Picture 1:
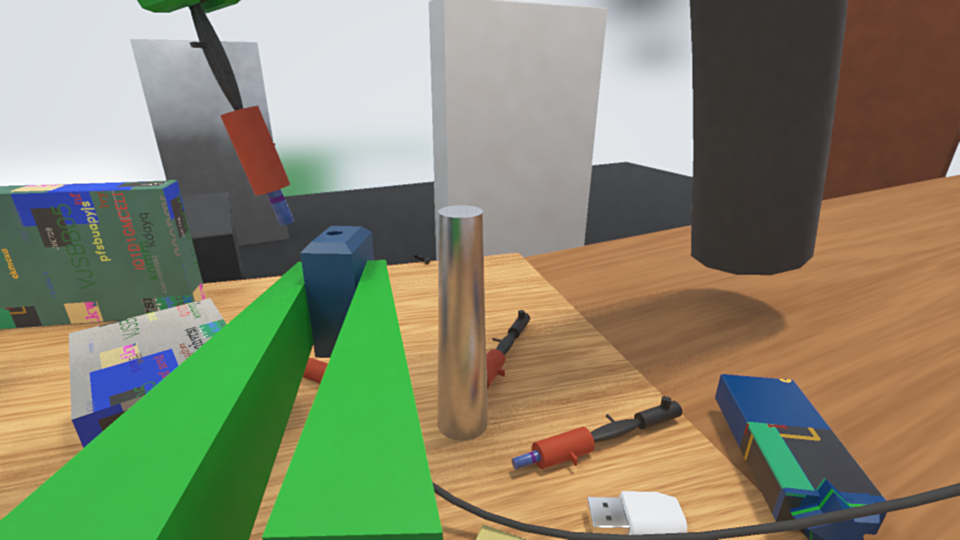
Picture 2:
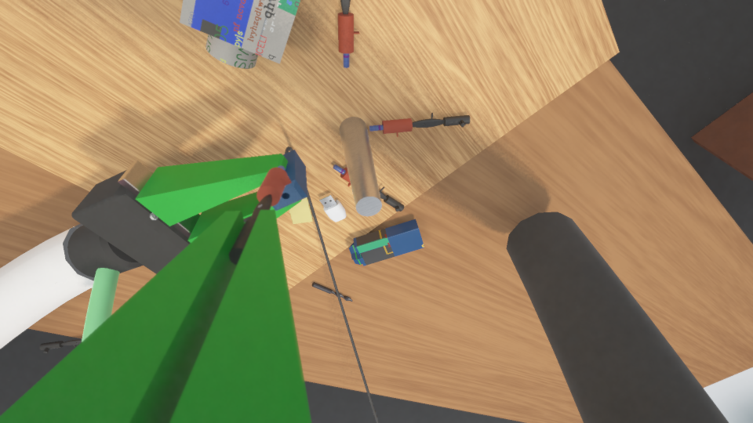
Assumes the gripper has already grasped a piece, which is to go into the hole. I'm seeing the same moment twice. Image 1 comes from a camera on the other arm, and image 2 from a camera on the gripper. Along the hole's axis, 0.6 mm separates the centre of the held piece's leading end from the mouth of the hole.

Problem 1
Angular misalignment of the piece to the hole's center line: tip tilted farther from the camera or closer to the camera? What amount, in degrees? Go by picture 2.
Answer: Farther, 12 degrees

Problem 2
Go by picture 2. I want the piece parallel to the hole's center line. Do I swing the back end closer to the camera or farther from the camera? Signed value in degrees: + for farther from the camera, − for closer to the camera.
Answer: 12

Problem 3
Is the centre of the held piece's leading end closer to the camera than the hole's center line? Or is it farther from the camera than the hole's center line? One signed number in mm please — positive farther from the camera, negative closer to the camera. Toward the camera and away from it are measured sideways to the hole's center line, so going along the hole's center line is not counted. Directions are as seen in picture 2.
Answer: -18.6

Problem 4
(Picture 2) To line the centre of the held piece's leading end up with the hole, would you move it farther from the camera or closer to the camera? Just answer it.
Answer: Farther

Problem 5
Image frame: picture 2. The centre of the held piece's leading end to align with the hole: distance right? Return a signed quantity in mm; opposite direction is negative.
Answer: 2.6

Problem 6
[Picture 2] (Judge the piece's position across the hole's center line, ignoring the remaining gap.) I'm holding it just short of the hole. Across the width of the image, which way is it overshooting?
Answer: To the left.

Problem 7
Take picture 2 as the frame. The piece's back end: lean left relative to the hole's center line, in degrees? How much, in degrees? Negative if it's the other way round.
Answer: 9

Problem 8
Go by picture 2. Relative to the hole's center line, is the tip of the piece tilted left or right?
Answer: Right
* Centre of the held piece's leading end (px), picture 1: (287, 223)
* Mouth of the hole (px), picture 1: (334, 232)
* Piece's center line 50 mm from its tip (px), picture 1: (213, 49)
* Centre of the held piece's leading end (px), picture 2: (281, 169)
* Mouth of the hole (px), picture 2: (285, 196)
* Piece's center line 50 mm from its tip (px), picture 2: (260, 212)
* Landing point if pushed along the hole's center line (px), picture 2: (281, 168)
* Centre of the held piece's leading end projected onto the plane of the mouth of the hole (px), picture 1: (287, 225)
